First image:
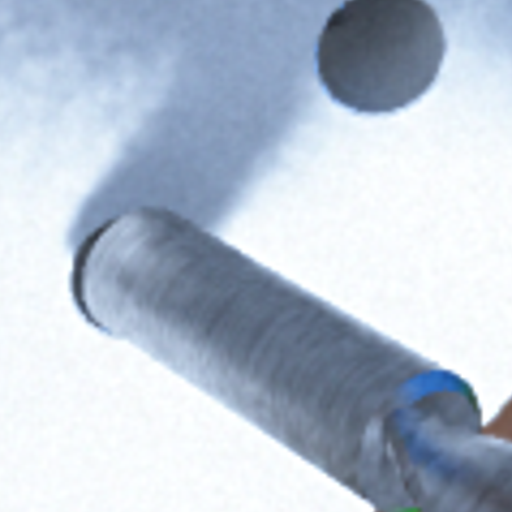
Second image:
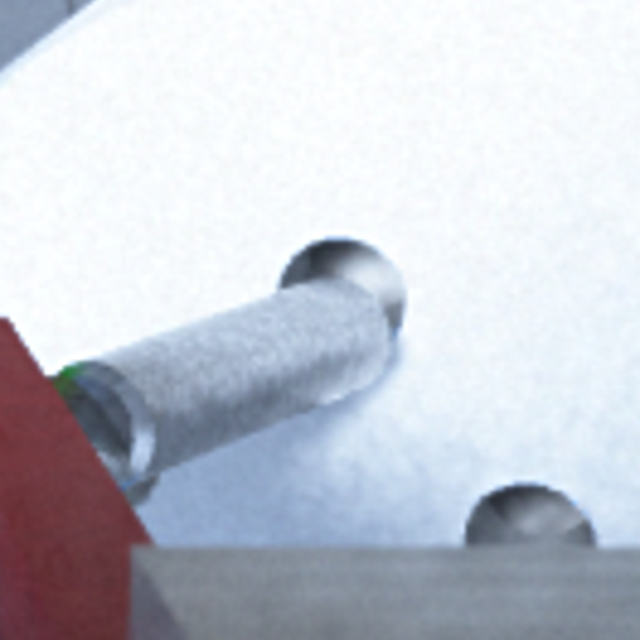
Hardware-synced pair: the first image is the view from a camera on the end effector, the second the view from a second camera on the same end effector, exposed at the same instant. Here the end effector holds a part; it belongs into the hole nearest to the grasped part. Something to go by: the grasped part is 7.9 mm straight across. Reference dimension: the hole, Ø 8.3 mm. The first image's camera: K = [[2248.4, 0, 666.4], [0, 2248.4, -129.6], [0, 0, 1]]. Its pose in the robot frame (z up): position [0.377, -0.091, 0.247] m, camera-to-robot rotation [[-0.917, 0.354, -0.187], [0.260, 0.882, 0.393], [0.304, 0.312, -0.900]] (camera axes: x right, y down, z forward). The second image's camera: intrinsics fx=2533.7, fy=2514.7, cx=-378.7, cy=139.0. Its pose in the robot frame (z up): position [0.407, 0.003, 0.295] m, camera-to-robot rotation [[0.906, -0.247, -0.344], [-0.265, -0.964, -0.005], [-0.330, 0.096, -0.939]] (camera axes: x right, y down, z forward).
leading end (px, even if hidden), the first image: (135, 266)
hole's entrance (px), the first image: (139, 277)
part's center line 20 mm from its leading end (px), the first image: (318, 379)
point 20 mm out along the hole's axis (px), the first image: (194, 433)
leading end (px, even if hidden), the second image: (342, 331)
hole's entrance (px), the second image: (340, 298)
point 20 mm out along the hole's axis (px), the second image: (298, 362)
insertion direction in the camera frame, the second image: [0.38, -0.14, 0.91]
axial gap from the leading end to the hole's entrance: 0.0022 m
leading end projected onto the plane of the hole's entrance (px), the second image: (346, 325)
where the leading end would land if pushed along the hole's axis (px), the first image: (130, 251)
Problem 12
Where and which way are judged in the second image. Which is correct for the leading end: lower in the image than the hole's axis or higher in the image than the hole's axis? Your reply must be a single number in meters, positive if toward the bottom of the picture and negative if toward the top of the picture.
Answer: 0.0018
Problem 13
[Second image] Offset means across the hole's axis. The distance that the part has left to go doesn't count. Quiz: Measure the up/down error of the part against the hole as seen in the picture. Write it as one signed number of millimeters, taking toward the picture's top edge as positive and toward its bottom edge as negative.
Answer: -1.8 mm
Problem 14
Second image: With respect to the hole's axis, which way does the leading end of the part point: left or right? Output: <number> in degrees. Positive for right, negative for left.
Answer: 21
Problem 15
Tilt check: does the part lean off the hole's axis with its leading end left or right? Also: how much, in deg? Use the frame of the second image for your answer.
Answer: 21° right
